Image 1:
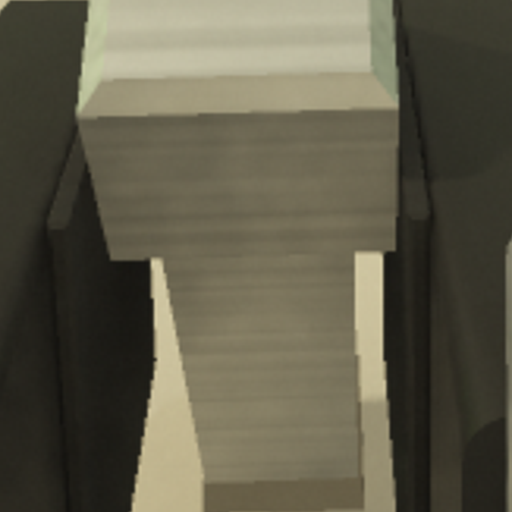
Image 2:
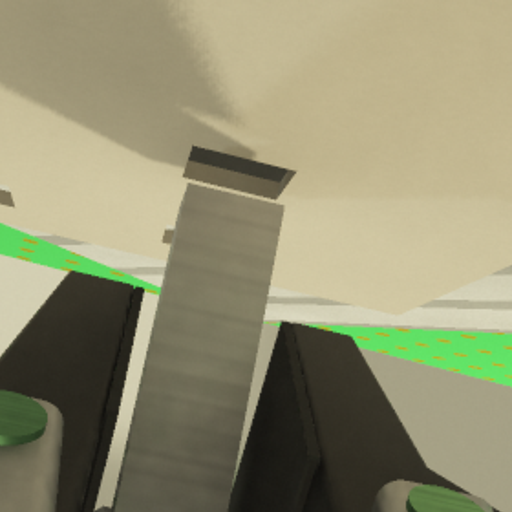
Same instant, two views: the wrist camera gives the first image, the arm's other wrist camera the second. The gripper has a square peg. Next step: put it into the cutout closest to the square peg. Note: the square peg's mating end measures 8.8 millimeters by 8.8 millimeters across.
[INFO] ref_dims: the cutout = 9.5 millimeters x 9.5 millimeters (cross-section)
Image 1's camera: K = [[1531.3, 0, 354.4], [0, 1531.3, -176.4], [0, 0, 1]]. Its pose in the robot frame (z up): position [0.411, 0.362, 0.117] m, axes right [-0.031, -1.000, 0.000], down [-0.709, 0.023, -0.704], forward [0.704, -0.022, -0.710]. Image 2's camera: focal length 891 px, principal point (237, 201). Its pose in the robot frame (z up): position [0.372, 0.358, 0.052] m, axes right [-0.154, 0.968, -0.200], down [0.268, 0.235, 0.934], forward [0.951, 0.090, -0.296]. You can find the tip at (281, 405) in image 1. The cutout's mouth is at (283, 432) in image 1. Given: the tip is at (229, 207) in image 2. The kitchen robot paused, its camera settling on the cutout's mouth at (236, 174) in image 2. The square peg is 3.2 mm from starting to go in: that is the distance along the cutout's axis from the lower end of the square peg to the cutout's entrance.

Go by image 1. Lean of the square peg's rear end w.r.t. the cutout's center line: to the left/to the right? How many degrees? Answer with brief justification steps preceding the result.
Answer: Tip at (281, 405)
30 mm back along its center line: (254, 119)
If it were straight, that would be at (259, 118)
The difference has a component of 5.1 px to the left
At about 22.11 px/mm, that's 5.1 / 22.11 = 0.2 mm
Its rear end leans asin(0.2 / 30) = 0° that way
=> 0°
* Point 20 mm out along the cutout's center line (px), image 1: (270, 267)
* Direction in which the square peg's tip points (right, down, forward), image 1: [0.01, 0.70, 0.71]
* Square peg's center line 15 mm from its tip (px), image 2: (196, 368)
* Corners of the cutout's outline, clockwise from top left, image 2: (192, 145), (297, 171), (276, 200), (182, 177)
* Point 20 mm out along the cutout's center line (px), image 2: (190, 388)
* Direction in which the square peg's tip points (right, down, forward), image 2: [0.19, -0.94, 0.30]
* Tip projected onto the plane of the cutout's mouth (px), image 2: (236, 175)
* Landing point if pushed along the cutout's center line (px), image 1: (283, 428)
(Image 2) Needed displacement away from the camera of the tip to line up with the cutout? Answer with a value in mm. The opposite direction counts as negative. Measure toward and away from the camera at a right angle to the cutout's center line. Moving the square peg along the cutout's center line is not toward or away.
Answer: -0.2
